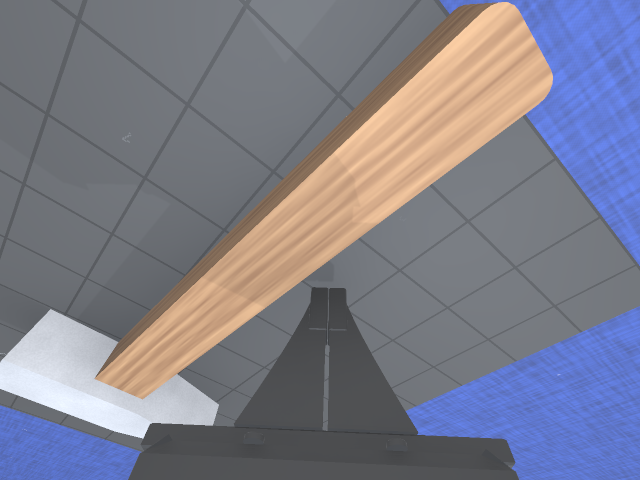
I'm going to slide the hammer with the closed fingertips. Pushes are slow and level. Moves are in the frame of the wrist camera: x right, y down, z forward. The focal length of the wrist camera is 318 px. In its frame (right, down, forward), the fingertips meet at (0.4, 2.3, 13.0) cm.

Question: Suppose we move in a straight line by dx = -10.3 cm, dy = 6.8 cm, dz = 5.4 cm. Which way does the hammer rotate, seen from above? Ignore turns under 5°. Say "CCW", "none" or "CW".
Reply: CW

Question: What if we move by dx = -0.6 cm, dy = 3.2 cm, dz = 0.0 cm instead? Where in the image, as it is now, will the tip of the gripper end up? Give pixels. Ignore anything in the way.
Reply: (314, 374)

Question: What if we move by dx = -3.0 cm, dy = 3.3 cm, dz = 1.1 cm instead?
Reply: (259, 365)
